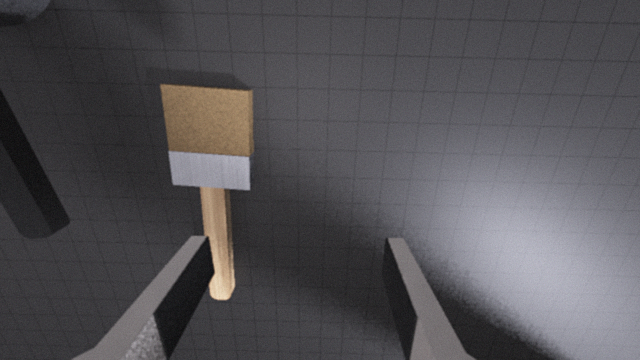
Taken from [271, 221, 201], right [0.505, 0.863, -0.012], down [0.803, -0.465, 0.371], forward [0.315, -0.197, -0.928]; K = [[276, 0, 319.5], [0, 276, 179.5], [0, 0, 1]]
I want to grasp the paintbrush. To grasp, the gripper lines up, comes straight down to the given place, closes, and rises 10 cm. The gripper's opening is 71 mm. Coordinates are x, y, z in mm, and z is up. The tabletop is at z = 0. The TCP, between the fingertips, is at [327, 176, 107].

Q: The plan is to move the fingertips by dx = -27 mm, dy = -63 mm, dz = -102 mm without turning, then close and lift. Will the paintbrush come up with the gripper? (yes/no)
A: yes
